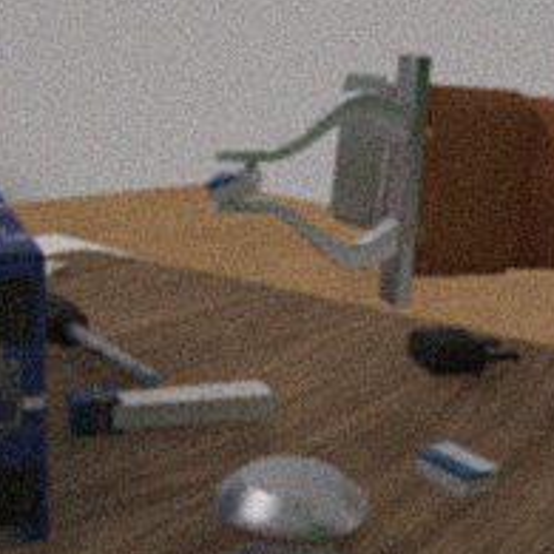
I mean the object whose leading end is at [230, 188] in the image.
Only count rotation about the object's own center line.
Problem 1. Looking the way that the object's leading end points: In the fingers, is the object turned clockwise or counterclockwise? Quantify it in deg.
28° clockwise

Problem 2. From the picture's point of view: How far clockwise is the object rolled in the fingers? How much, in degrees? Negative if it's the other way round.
-28
